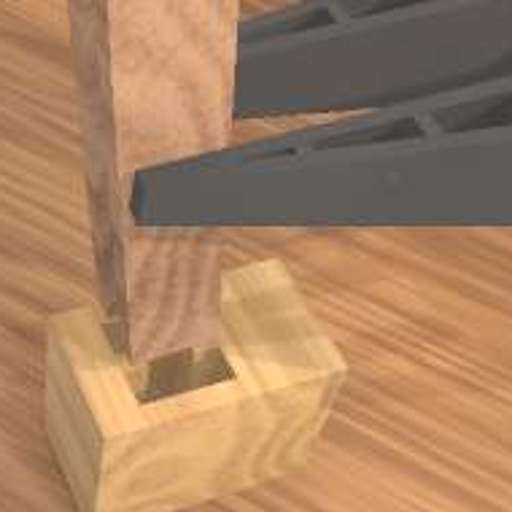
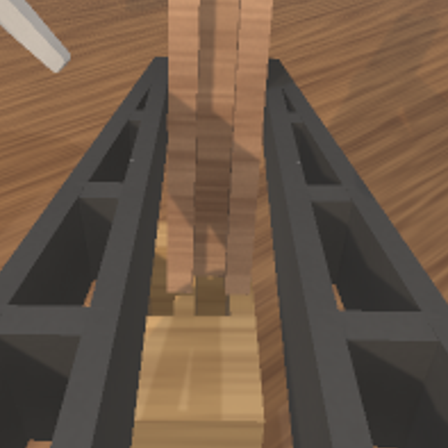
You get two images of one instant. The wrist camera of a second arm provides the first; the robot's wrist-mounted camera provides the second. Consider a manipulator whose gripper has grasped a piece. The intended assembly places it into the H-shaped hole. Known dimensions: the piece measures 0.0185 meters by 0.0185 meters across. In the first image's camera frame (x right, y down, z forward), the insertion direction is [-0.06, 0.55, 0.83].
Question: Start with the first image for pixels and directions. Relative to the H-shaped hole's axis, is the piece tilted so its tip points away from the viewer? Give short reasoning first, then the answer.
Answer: Tip at x=157, y=319
50 mm back along its center line: x=152, y=121
If it were straight, that would be at x=194, y=115
The difference has a component of 10.7 px toward the viewer
At about 4.12 px/mm, that's 10.7 / 4.12 = 2.6 mm
Its top leans asin(2.6 / 50) = 3° that way, so its tip points away from the viewer
Answer: yes
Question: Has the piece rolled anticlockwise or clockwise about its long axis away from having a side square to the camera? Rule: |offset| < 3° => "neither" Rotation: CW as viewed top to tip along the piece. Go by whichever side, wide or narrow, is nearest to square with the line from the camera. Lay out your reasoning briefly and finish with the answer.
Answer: Across its tip, its midline runs from x=117, y=333 to x=197, y=305
Square to the camera, that would run from x=114, y=320 to x=201, y=317
So it's rolled about 21° anticlockwise
Answer: anticlockwise
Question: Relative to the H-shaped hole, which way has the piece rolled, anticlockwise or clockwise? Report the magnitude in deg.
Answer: clockwise, 1°
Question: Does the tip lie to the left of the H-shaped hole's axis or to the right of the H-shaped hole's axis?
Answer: left
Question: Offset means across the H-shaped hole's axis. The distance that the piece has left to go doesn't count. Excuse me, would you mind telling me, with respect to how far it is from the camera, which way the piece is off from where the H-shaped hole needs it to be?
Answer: Too far from the camera
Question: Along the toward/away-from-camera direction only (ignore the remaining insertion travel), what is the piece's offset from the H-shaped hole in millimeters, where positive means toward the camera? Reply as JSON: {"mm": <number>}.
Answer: {"mm": -4.6}
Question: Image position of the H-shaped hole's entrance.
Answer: x=167, y=351
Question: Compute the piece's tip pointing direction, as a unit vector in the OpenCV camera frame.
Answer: [0.07, 0.53, 0.85]
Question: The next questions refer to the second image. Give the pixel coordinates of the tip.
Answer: x=208, y=267
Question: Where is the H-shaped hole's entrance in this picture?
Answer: x=185, y=278
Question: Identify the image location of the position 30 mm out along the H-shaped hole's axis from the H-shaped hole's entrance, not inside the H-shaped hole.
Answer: x=183, y=181
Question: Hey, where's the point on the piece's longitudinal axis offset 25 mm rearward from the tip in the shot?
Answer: x=212, y=176
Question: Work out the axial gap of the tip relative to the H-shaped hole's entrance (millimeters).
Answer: 3.7 mm
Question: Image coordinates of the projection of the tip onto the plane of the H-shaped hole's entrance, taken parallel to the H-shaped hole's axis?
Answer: x=208, y=278
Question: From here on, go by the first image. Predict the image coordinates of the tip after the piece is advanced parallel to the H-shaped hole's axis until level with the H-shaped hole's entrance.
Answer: x=155, y=331
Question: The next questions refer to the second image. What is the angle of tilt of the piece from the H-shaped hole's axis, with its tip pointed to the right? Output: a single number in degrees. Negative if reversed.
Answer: -2
